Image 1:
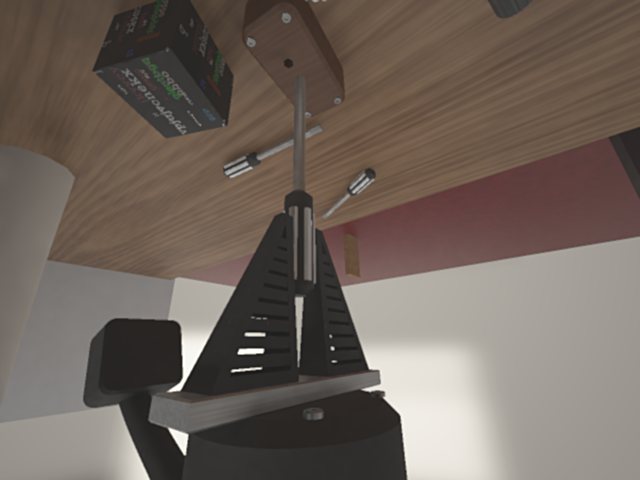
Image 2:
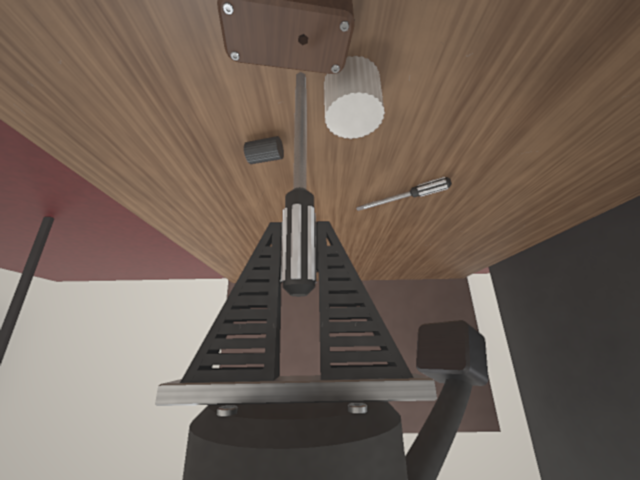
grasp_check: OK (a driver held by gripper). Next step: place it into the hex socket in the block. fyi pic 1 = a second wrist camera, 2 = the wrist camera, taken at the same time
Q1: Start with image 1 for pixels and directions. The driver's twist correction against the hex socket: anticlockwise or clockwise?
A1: The twist correction is clockwise.
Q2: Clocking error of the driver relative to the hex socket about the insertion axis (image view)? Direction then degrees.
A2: CCW 9 deg
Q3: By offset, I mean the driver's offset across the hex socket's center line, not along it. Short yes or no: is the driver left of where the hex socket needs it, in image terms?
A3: No
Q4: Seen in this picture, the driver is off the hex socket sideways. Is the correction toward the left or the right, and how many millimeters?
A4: Toward the left, 6.5 mm
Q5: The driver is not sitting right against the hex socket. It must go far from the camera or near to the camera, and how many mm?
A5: Far from the camera, by 4.2 mm.
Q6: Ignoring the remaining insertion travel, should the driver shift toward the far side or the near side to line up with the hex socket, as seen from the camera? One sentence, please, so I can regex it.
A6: It should shift toward the far side.
